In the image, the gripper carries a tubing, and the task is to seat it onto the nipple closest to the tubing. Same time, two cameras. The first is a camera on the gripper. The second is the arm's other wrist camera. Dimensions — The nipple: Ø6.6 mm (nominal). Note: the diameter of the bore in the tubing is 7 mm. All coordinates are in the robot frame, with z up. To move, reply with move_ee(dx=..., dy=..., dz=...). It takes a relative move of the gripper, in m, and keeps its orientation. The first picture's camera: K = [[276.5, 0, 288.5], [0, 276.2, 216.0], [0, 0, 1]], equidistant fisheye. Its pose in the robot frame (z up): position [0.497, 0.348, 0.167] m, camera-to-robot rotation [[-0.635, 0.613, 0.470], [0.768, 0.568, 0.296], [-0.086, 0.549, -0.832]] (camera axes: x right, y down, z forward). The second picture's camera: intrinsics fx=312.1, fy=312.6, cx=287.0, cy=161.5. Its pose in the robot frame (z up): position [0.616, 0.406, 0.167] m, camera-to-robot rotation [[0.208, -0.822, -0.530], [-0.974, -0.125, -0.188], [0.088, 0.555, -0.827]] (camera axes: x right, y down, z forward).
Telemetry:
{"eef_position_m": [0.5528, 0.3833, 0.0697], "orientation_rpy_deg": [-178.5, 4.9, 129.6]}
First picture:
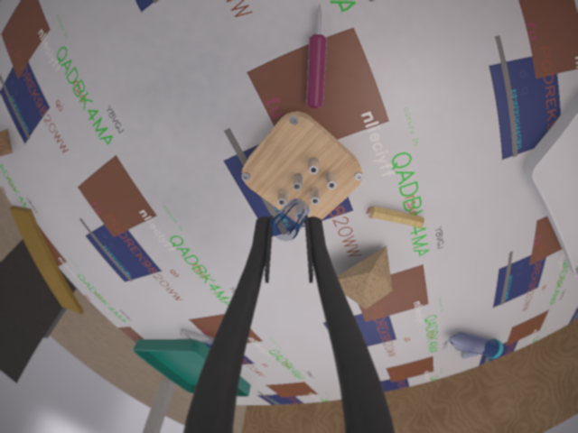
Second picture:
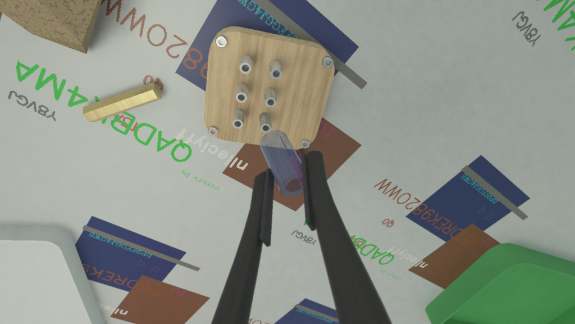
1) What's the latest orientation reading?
[-178.5, 4.9, 129.6]
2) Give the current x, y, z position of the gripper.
[0.5528, 0.3833, 0.0697]
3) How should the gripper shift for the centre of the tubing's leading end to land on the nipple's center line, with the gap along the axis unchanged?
move_ee(dx=0.0039, dy=0.0006, dz=0.0000)
